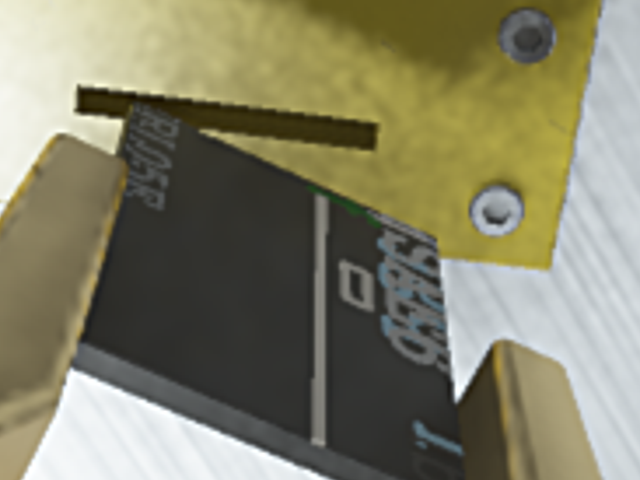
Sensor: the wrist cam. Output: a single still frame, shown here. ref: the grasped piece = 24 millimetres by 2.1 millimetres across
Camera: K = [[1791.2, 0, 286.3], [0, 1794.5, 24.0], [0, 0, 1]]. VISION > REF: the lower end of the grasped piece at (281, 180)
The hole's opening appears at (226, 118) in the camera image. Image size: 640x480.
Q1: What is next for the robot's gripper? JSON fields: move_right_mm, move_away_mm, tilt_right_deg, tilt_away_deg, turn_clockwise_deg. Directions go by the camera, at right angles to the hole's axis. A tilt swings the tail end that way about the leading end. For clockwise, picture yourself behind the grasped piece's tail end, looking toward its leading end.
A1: {"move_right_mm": -4.7, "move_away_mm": 2.1, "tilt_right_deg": -1, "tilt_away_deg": -2, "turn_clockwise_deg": -19}

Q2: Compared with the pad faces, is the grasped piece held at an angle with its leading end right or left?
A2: left

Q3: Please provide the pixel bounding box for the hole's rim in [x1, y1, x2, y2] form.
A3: [73, 84, 380, 151]

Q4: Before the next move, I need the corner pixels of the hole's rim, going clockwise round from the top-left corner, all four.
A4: (76, 84), (380, 122), (375, 151), (73, 114)

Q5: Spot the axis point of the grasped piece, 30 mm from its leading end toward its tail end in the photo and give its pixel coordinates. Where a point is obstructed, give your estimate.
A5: (267, 416)

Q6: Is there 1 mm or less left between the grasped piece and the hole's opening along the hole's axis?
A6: no

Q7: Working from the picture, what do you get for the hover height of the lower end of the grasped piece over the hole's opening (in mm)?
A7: 15.7 mm

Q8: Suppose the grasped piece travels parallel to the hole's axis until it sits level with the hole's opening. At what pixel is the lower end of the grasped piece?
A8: (287, 101)

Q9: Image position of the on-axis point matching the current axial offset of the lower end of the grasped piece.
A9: (213, 199)
